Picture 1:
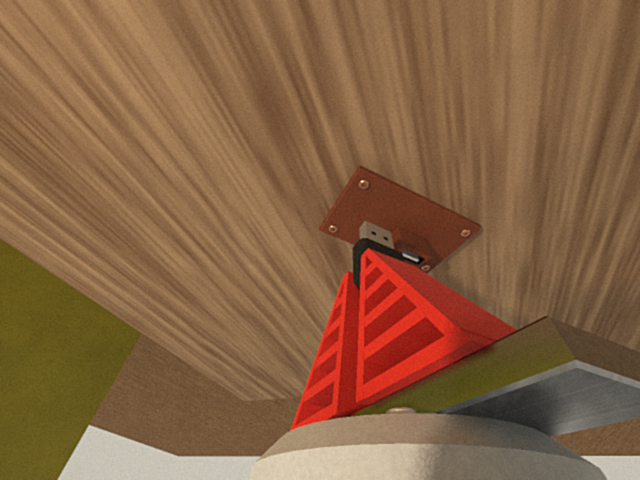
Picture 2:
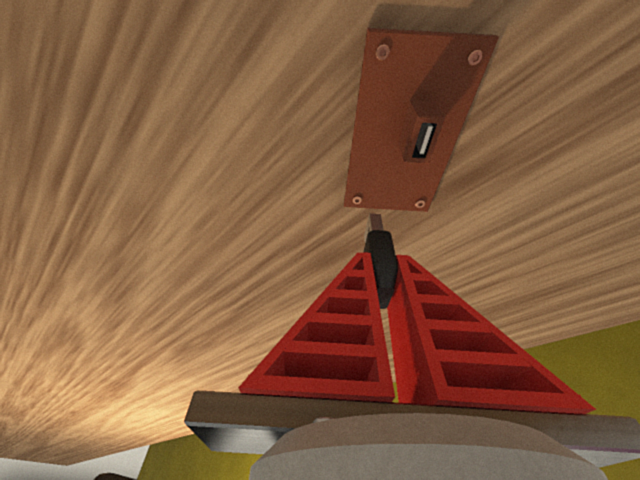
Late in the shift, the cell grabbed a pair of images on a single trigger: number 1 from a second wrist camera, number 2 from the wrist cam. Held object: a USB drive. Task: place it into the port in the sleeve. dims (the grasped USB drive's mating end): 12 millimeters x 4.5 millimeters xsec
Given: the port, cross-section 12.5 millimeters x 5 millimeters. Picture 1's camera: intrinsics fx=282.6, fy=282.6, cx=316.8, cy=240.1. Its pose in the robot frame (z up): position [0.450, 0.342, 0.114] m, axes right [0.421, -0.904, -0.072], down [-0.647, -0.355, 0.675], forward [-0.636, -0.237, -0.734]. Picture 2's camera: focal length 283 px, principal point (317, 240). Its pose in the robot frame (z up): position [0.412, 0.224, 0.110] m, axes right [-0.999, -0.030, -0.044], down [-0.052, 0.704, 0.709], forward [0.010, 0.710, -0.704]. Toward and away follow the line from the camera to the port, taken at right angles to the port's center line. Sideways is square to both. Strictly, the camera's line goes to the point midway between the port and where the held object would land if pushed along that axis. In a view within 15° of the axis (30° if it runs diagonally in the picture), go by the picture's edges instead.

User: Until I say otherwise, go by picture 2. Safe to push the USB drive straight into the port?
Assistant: Not yet. Move the USB drive 24 mm right and 21 mm towards the camera. Then push it straight in.
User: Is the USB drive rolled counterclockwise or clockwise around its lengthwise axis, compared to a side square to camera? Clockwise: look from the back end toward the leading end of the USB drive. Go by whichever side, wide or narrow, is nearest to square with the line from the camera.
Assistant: clockwise
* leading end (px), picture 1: (375, 230)
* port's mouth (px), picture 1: (411, 257)
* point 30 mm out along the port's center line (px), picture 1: (424, 312)
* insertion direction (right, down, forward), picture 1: [0.07, -0.67, 0.73]
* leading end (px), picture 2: (372, 225)
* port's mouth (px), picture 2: (423, 141)
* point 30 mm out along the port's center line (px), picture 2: (449, 194)
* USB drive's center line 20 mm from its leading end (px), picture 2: (377, 265)
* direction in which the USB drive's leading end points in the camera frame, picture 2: [0.04, -0.71, 0.70]
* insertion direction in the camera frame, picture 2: [0.04, -0.71, 0.70]
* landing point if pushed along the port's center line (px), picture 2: (369, 208)
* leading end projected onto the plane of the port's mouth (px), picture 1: (373, 213)
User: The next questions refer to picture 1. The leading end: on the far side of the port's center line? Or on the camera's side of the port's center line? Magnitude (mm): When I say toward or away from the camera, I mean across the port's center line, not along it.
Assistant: 30 mm to the camera's side
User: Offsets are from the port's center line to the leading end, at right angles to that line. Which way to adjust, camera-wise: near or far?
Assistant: Far.
